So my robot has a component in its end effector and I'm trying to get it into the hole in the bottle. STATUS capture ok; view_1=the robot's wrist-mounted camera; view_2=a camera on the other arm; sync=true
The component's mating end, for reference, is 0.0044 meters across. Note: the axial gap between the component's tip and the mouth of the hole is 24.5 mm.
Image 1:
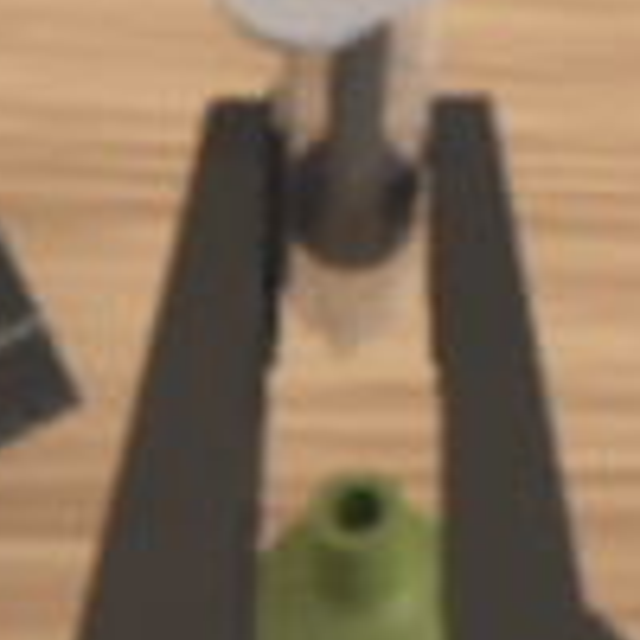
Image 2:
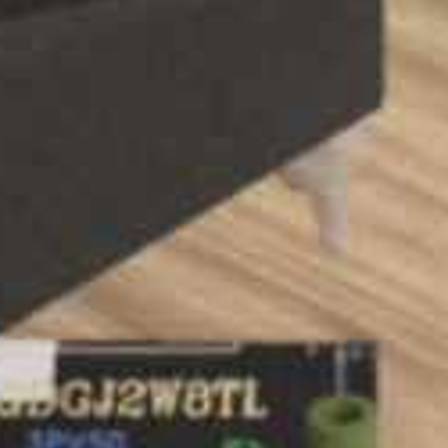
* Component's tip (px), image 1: (344, 341)
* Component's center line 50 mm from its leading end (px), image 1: (359, 36)
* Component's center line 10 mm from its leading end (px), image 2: (323, 174)
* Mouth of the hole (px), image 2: (342, 413)
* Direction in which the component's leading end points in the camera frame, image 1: [-0.08, 0.59, 0.80]
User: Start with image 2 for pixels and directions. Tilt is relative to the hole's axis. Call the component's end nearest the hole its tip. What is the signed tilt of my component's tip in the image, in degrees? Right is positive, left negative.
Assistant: 6°
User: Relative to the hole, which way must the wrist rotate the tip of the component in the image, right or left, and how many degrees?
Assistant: Left, 6 degrees
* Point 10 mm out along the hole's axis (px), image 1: (353, 444)
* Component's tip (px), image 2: (335, 242)
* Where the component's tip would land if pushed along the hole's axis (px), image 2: (341, 411)
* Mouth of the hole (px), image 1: (356, 508)
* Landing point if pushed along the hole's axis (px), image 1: (353, 507)
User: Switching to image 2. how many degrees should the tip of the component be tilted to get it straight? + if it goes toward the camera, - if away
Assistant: +14°
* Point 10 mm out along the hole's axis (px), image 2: (340, 347)
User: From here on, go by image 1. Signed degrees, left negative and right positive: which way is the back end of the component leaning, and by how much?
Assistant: +3°
